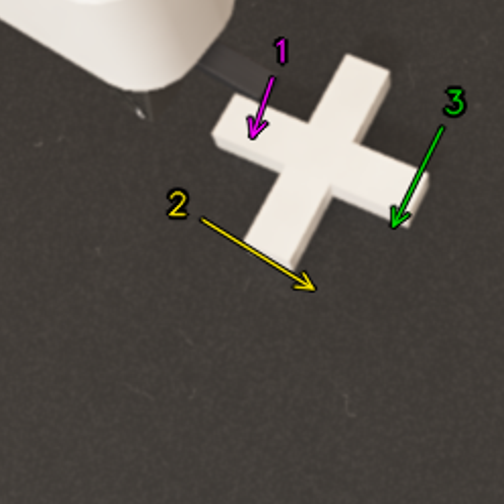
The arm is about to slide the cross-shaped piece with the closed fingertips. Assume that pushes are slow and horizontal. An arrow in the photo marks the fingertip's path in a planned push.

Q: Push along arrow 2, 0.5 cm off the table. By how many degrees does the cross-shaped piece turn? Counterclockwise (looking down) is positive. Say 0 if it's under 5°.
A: 35
